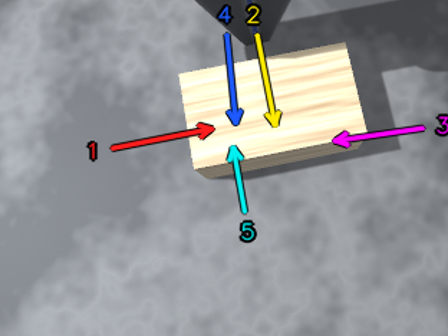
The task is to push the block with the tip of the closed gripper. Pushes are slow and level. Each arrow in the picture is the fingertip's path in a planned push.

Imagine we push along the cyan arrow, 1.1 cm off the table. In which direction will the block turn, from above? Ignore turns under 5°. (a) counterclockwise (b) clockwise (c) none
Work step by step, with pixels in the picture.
The push goes from (244, 211) to (233, 147).
In the picture, it goes mostly up.
The center of mass is at (273, 113).
The push's line passes left of the center of mass.
Pushing up, left of the center of mass, turns it clockwise.
Answer: b
